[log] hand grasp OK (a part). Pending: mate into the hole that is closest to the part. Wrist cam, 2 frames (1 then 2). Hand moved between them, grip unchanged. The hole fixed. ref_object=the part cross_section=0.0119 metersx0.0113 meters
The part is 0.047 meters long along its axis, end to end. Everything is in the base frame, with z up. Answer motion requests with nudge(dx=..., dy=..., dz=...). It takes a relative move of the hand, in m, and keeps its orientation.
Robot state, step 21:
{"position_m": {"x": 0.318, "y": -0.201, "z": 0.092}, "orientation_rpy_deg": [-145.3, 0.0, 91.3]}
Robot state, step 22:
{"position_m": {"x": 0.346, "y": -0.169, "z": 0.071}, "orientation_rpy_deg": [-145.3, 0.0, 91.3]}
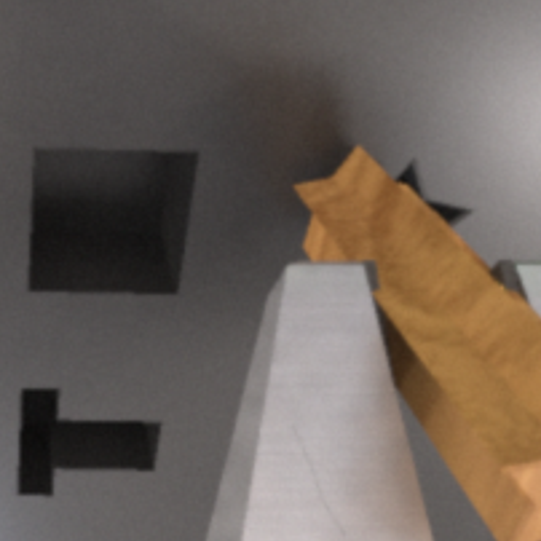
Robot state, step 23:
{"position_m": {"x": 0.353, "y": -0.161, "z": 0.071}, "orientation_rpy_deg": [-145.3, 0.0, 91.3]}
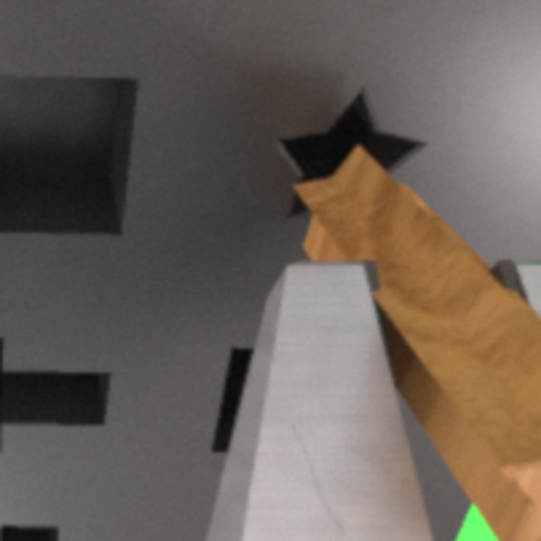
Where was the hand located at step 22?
{"x": 0.346, "y": -0.169, "z": 0.071}
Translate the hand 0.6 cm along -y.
nudge(dx=0.000, dy=-0.006, dz=0.000)
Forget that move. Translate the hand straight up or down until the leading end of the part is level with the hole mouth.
nudge(dx=0.000, dy=0.000, dz=-0.002)
